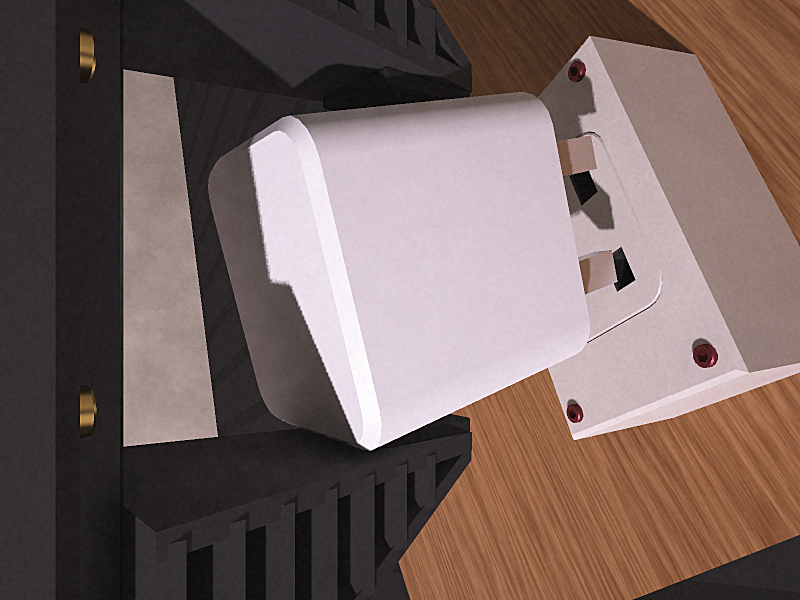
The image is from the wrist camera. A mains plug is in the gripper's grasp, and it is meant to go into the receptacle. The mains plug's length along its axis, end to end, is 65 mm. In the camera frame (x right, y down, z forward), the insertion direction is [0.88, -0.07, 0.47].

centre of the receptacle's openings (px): [574, 246]
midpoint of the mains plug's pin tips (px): [559, 217]
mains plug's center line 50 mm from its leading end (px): [357, 272]
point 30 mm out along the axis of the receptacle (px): [467, 250]
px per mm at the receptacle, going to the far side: 3.1
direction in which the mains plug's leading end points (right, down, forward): [0.80, -0.25, 0.55]
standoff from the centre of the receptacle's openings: 15 mm
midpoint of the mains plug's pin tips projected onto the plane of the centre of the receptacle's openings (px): [611, 216]
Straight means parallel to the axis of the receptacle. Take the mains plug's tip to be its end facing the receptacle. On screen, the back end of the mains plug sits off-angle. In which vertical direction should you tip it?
Up
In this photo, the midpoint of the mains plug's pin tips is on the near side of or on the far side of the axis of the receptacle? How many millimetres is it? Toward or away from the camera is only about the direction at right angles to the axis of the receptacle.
near side, 11 mm
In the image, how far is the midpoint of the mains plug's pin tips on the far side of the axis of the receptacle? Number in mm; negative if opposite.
-11
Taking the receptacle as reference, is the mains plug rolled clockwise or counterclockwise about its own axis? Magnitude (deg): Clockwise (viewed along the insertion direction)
clockwise, 25°
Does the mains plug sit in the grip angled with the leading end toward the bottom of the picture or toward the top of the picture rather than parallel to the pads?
up
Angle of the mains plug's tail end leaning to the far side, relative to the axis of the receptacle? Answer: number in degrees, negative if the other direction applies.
-7
